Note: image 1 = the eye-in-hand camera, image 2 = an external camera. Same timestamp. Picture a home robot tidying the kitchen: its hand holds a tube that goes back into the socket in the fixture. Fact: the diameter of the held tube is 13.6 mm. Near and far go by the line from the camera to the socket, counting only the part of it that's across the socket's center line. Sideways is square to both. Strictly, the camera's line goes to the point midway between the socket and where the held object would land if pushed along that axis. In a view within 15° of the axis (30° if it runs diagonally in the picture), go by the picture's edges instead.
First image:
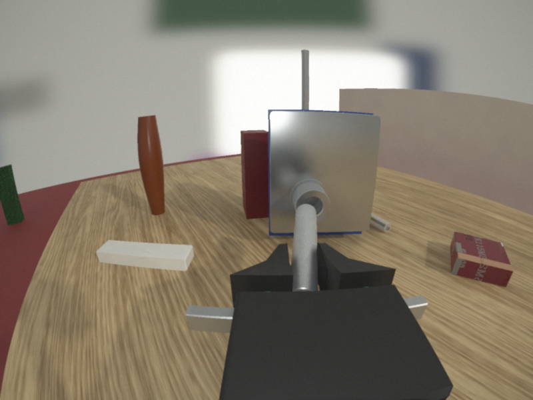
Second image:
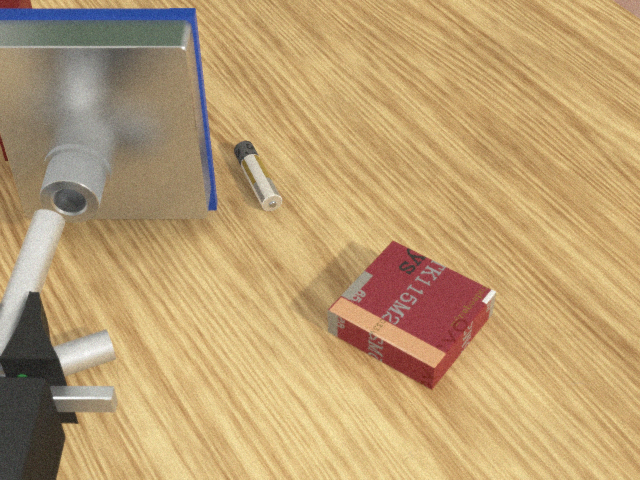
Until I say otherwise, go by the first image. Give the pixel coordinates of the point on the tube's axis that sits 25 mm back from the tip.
(305, 235)

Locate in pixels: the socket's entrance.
(313, 207)

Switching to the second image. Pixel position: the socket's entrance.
(69, 202)

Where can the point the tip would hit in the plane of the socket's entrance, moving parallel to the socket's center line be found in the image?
(54, 202)

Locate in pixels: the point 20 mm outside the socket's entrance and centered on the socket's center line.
(60, 235)

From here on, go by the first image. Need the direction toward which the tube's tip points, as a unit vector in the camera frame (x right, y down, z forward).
[0.14, -0.49, 0.86]

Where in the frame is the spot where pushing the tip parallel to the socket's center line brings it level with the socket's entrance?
(304, 207)

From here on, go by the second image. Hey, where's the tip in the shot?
(49, 219)

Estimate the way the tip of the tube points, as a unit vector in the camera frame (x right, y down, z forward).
[0.14, -0.81, 0.56]

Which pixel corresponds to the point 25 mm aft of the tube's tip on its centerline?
(31, 267)

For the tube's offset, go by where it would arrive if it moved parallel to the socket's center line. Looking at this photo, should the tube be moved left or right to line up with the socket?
It should be moved right.

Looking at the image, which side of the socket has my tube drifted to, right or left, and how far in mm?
Left, 6.1 mm

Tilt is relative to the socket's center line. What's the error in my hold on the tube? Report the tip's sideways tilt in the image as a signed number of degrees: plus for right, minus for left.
4°

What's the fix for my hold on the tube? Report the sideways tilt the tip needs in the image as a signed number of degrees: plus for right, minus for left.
-4°

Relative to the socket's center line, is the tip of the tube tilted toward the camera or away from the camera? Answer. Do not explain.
toward

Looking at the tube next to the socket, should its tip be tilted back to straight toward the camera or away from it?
Its tip should be tilted back away from the camera.

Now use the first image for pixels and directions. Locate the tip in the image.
(305, 212)
